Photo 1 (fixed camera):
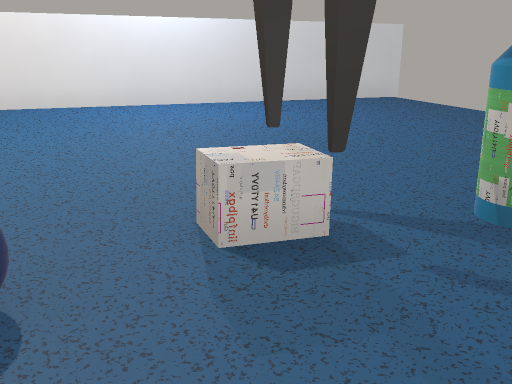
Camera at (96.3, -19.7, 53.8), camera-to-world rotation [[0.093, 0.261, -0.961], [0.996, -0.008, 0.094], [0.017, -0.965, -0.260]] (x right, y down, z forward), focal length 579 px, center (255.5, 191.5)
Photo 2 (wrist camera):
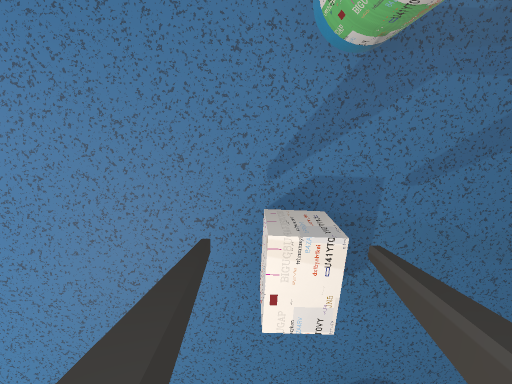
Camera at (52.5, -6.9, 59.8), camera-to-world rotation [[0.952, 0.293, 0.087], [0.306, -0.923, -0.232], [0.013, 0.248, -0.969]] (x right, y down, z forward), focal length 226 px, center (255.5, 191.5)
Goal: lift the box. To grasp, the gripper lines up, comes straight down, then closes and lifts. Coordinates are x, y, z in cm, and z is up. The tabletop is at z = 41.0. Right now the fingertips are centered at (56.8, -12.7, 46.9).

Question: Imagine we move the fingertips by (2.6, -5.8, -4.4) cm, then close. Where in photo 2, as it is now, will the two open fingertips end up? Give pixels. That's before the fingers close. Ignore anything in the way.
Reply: (231, 287) and (343, 291)

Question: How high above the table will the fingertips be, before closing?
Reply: 1.6 cm

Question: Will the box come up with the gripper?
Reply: Yes
